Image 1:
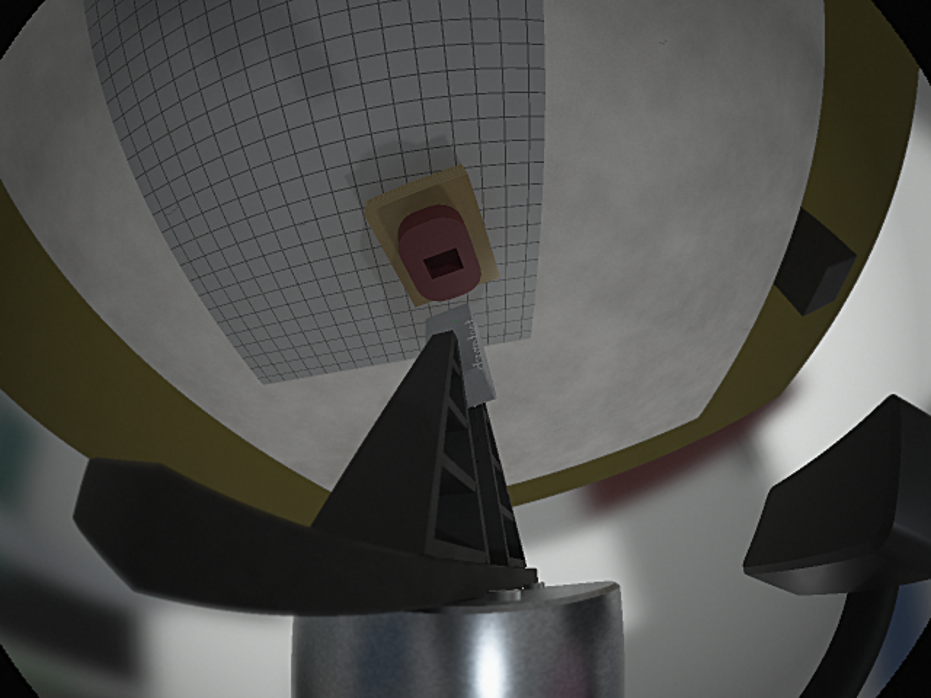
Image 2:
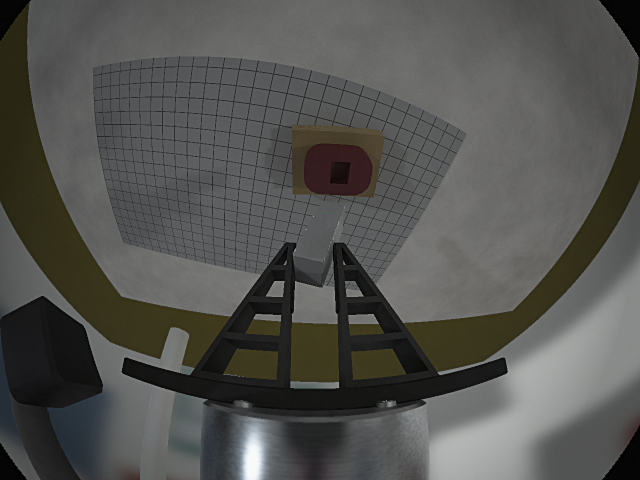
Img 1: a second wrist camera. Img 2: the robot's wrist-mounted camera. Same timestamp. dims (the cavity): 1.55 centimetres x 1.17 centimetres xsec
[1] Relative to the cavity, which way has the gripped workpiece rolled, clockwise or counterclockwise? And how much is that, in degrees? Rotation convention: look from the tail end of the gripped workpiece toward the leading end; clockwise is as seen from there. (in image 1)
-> counterclockwise, 2°
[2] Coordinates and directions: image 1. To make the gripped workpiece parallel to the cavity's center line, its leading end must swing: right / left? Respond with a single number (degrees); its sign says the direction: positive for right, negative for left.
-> -2
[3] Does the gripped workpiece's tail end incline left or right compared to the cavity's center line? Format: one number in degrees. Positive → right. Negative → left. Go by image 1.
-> -2
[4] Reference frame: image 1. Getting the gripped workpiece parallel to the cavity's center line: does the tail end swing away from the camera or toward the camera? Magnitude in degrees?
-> away, 17°
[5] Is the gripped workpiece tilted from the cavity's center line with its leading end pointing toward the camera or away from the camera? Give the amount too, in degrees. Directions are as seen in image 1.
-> away, 17°
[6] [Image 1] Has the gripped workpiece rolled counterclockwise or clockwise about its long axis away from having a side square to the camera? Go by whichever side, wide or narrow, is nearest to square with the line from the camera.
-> counterclockwise
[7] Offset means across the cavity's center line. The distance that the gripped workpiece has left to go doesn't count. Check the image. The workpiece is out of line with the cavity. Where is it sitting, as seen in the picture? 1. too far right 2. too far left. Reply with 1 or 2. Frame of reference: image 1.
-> 2
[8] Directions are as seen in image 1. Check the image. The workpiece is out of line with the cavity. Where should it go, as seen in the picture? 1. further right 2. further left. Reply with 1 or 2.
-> 1
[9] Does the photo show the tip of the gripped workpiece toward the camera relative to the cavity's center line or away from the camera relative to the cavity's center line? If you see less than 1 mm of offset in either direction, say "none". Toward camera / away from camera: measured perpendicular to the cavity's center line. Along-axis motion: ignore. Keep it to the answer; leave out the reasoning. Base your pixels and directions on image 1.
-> toward
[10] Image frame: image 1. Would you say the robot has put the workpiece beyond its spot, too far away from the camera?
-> No
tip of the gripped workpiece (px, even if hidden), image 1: [452, 323]
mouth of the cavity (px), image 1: [443, 263]
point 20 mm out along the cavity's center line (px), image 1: [450, 291]
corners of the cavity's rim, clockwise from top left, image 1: [422, 259], [456, 247], [464, 268], [432, 279]
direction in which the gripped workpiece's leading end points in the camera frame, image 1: [-0.07, -0.53, 0.85]
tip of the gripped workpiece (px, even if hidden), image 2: [332, 215]
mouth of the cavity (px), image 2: [340, 173]
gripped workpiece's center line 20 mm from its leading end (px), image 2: [320, 242]
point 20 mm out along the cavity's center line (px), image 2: [343, 188]
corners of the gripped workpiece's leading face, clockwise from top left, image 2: [322, 201], [344, 205], [341, 229], [322, 225]
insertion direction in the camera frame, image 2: [0.00, -0.67, 0.74]
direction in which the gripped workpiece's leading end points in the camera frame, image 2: [0.29, -0.63, 0.72]
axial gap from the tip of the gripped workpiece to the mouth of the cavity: 46.2 mm
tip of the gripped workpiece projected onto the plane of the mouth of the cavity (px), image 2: [328, 173]
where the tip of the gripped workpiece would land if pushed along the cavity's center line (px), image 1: [437, 251]
